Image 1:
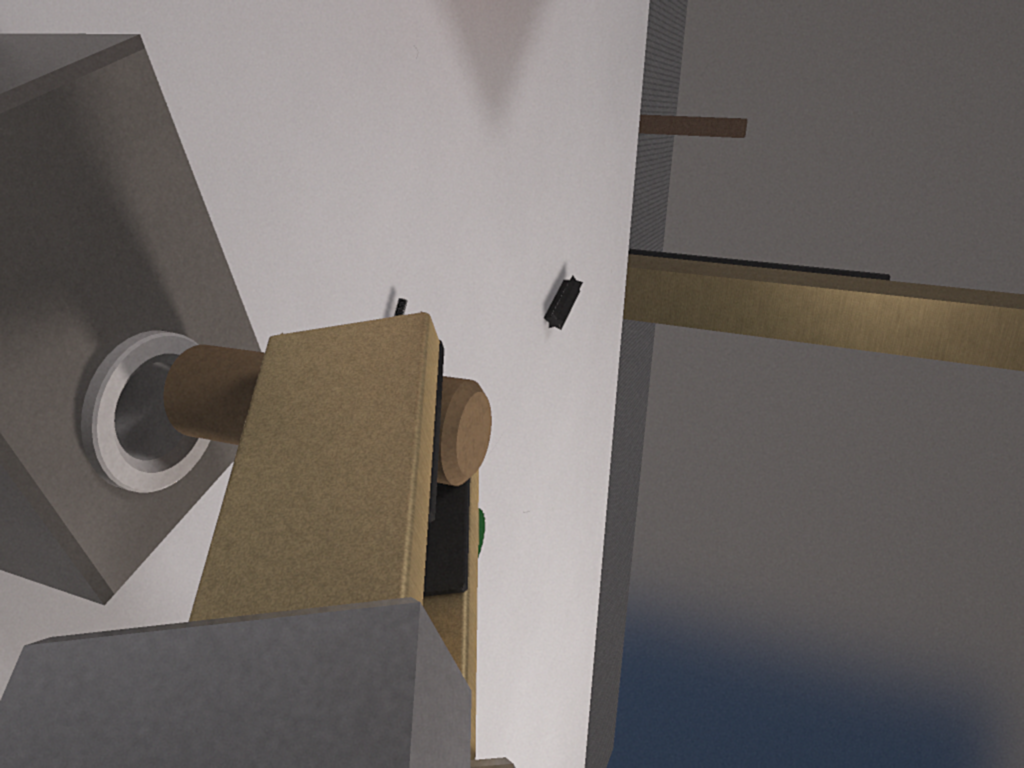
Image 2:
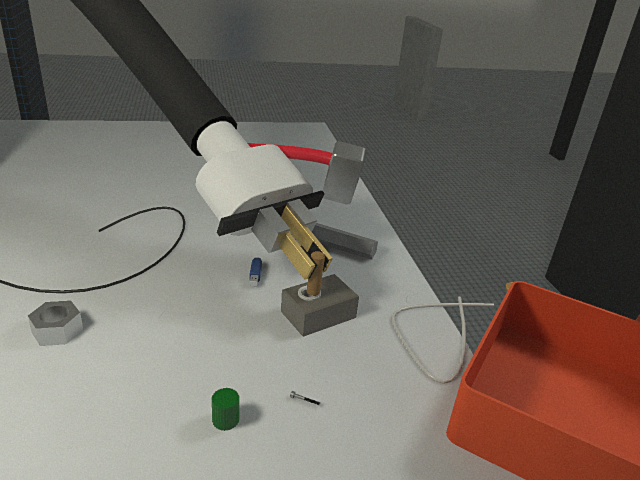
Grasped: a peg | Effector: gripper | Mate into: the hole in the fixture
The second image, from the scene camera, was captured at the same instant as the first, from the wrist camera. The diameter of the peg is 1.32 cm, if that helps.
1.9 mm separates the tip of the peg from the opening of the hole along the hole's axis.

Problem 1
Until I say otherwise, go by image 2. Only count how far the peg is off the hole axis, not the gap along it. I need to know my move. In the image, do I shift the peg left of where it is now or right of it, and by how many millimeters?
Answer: Left of it, 3.5 mm
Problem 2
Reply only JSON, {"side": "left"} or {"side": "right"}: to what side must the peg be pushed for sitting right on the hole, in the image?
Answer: {"side": "left"}
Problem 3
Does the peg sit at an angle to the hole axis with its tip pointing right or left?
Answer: Left
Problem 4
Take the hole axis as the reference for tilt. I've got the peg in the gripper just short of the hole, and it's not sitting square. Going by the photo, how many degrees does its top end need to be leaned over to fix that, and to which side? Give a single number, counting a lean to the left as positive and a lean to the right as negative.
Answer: 2°
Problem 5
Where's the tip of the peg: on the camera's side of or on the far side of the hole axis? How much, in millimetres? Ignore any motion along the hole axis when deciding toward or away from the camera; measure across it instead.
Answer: Camera's side, 3.0 mm
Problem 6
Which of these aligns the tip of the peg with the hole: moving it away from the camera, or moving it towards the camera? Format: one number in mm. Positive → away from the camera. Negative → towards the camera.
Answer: 3.0
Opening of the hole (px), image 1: (163, 413)
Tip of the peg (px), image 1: (192, 389)
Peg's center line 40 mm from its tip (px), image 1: (443, 429)
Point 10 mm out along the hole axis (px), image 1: (220, 425)
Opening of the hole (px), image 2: (309, 292)
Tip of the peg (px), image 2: (313, 292)
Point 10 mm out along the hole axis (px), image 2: (310, 283)
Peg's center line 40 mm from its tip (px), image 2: (317, 258)
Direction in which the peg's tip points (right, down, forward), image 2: [-0.11, 0.86, 0.50]
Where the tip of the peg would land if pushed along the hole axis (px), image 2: (312, 294)
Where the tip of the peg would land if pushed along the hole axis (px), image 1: (182, 387)
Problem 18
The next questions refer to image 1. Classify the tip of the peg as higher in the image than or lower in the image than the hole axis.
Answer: Higher
